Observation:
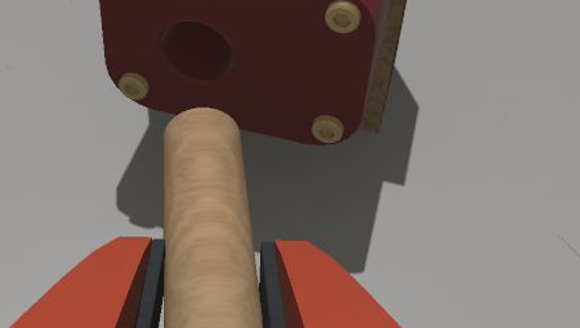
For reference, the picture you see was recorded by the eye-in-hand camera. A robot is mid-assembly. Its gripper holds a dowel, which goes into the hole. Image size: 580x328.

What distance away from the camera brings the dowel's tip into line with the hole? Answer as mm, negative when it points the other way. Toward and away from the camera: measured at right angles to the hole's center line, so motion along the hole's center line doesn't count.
-6.0
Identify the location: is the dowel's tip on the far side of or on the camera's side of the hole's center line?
far side
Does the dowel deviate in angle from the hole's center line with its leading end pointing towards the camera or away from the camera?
away
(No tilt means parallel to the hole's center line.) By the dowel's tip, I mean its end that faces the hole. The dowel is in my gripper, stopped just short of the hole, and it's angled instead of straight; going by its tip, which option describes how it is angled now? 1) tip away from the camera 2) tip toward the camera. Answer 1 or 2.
1
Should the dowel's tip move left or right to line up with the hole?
left
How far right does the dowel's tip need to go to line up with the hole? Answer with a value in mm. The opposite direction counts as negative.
-6.5
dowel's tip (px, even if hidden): (201, 133)
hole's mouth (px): (196, 54)
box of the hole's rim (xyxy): [160, 23, 232, 82]
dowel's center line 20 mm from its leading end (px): (206, 216)
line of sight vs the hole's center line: 44 degrees
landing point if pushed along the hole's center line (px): (219, 92)
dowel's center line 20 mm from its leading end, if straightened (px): (160, 224)
